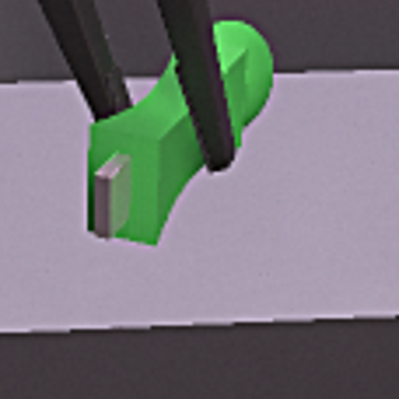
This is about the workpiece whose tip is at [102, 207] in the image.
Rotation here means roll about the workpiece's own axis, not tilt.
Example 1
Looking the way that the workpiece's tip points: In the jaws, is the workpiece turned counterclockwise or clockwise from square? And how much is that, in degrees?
21 deg counterclockwise

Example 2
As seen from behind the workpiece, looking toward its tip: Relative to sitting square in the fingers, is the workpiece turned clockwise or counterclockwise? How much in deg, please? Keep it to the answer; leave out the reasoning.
21 deg counterclockwise
